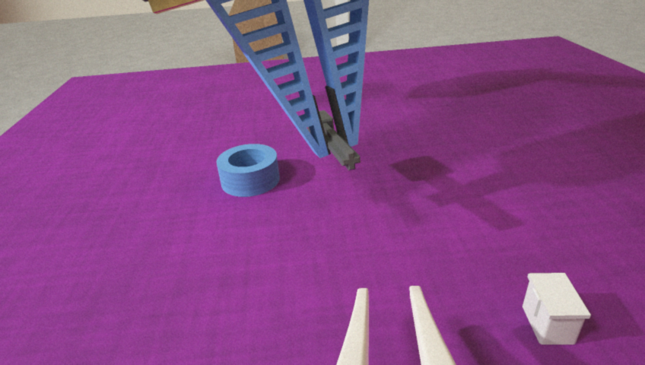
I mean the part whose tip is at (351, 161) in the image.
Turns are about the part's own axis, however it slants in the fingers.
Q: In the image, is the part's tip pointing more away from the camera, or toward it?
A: toward
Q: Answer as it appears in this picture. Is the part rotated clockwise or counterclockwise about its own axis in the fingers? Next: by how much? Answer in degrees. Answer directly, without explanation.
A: 9° clockwise
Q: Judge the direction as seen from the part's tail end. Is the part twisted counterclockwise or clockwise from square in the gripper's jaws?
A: counterclockwise
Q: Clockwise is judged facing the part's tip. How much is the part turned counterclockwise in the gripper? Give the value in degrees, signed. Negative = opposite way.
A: -9
